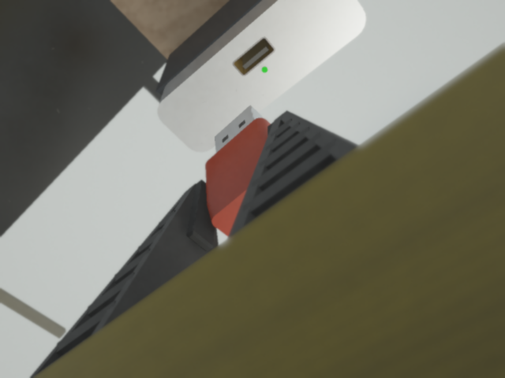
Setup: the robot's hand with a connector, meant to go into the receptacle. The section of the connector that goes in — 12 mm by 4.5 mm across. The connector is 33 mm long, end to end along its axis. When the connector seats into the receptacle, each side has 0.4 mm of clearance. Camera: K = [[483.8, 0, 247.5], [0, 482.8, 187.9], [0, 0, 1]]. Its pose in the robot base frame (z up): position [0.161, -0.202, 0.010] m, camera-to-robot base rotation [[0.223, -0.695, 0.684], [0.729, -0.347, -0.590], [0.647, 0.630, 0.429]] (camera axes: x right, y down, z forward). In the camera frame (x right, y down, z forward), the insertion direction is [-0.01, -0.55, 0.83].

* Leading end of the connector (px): (238, 126)
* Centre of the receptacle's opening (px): (253, 56)
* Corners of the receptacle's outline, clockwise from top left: (232, 63), (264, 37), (274, 50), (243, 75)
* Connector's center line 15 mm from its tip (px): (243, 157)
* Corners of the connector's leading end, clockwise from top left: (213, 136), (250, 104), (262, 116), (226, 148)
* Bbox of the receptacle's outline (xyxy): [232, 37, 274, 75]
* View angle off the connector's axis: 26.4°
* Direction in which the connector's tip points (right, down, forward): [-0.10, -0.55, 0.83]
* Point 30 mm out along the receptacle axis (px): (256, 94)
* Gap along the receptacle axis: 43.9 mm
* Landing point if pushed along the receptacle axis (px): (238, 64)
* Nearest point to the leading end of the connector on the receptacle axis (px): (257, 117)

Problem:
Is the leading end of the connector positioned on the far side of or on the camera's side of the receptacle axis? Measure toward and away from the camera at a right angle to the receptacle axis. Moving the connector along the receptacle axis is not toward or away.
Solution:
Far side

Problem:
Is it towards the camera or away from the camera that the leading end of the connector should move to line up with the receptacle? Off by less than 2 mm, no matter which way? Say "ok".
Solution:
Towards

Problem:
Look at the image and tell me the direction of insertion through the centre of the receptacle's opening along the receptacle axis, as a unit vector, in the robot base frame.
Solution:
[0.95, -0.31, 0.00]

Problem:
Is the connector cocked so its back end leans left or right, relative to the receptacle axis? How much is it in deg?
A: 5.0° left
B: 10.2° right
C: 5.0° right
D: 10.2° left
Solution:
C

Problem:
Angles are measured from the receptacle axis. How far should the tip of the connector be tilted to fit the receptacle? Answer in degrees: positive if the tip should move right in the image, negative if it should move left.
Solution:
+5.0°

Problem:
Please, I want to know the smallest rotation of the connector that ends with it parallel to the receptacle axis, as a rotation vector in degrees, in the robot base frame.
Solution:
[-1, -3, 4]

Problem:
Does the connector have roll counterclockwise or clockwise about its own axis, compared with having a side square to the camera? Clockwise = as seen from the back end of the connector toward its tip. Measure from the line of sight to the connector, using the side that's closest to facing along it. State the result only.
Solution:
Counterclockwise

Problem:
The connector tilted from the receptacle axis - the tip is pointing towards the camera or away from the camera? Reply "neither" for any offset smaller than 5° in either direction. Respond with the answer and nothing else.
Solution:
neither

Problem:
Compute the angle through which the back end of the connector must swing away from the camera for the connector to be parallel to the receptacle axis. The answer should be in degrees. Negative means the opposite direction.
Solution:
0.2

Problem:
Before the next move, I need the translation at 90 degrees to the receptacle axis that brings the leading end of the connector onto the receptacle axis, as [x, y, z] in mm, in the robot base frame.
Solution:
[1.6, 4.9, 1.1]

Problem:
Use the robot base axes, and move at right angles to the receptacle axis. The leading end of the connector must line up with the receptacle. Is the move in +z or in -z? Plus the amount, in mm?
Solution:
1.1 mm +z
